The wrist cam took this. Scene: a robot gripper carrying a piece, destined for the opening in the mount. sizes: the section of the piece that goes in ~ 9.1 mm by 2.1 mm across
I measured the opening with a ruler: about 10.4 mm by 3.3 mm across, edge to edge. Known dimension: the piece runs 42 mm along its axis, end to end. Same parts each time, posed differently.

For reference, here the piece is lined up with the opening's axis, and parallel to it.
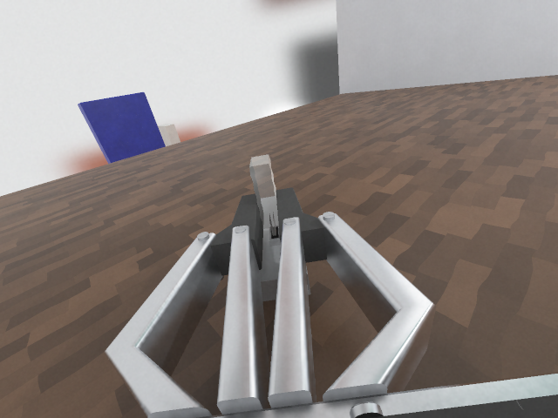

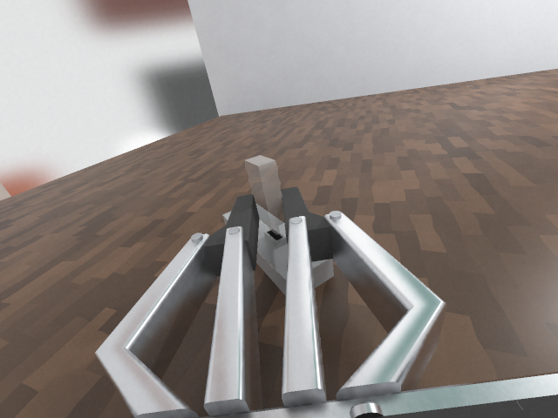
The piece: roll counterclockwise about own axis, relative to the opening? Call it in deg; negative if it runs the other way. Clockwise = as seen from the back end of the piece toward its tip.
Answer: 0
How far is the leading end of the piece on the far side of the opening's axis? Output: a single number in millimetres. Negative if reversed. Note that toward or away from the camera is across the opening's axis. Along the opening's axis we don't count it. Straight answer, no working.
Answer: 0
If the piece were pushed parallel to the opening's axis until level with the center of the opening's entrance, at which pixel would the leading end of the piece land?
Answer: (275, 234)

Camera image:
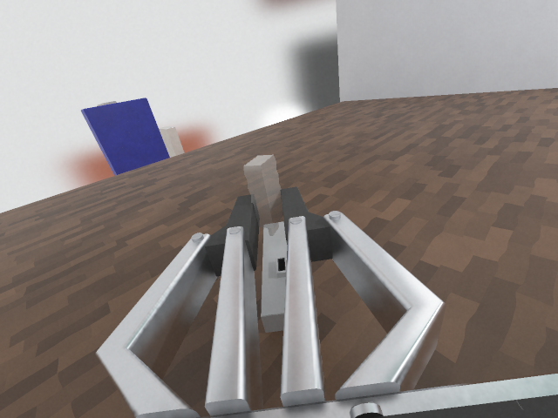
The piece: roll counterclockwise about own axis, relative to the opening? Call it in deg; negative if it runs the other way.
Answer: -25
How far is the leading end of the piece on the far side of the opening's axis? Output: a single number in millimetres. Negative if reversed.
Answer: 0
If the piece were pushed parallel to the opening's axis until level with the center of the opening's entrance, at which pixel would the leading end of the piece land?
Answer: (281, 264)
